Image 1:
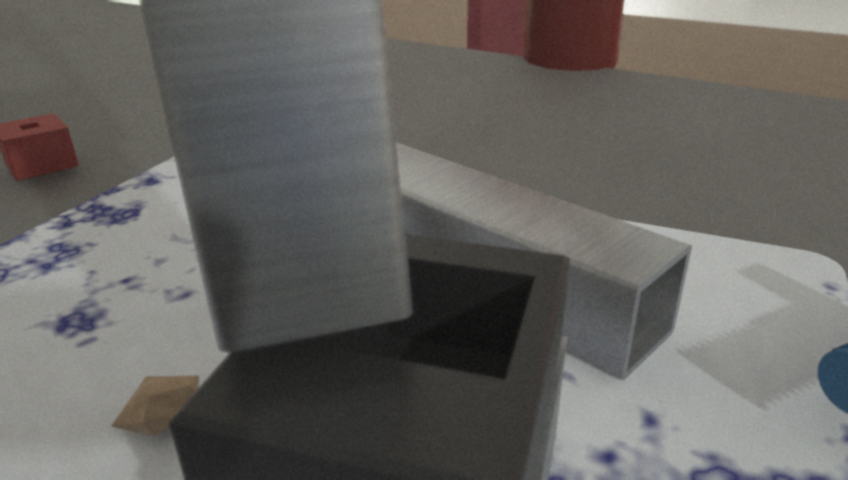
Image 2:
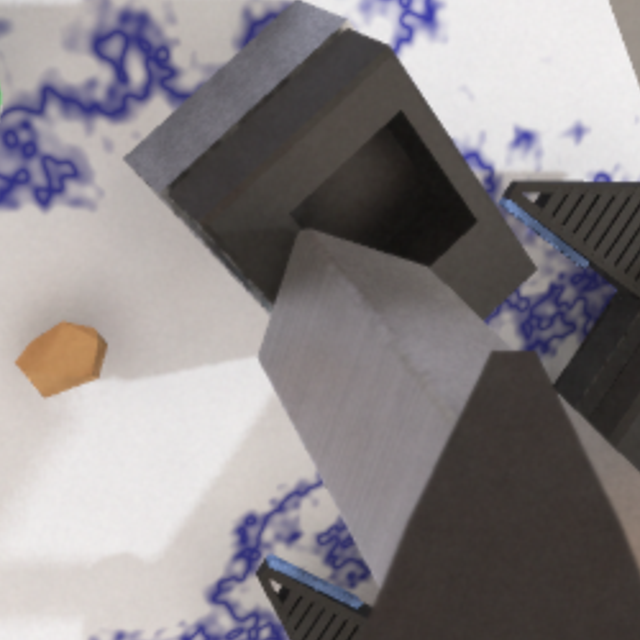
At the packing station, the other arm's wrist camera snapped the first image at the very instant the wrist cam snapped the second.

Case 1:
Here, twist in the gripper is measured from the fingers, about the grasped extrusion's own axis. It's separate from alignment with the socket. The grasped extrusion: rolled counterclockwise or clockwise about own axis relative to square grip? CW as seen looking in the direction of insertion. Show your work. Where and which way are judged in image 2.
Across its tip, its midline runs from (322, 381) to (370, 248)
Square in the fingers, that would run from (351, 382) to (339, 245)
So it's rolled about 24° clockwise
=> Clockwise
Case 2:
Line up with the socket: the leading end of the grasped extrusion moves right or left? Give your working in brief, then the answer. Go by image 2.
Tip at (345, 316), socket at (388, 217)
Gap along the axis ≈ 4.1 mm
Pushed straight in, it lands at (338, 309)
Its miss has a component of 57.9 px left
Scale that way ≈ 4.5 px/mm
Offset = 57.9 / 4.5 = 12.9 mm
=> Right
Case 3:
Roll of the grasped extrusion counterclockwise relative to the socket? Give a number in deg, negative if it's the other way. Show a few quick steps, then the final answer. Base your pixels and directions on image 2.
Across its tip, its midline runs from (322, 381) to (370, 248)
Matched to the socket, that would run from (291, 362) to (400, 269)
So it's rolled about 31° counterclockwise
=> +31
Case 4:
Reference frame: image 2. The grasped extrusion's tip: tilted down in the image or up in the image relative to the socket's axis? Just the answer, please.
Down
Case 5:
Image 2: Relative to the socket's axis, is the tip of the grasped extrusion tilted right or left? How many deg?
Right, 8 deg
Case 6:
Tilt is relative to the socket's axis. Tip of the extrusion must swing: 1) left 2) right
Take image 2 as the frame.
1
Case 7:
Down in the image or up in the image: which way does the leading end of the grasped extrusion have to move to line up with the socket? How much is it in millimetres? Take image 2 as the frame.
Up, 17.4 mm
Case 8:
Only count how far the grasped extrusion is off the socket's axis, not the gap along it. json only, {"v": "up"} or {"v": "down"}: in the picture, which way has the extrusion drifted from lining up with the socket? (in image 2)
{"v": "down"}
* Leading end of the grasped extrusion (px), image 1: (310, 294)
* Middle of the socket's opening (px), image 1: (436, 308)
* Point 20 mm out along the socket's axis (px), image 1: (435, 206)
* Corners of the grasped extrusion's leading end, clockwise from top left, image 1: (222, 275), (379, 249), (415, 316), (217, 354)
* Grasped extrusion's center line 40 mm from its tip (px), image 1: (271, 53)
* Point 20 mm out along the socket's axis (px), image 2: (431, 247)
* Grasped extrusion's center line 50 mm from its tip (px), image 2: (420, 414)
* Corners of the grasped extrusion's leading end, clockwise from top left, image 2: (300, 225), (435, 269), (386, 397), (254, 364)
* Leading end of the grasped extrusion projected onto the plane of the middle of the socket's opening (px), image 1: (312, 313)
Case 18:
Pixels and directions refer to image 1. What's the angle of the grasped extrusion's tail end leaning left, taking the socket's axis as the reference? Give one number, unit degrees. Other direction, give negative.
+3
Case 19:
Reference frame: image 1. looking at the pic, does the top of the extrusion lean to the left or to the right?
left
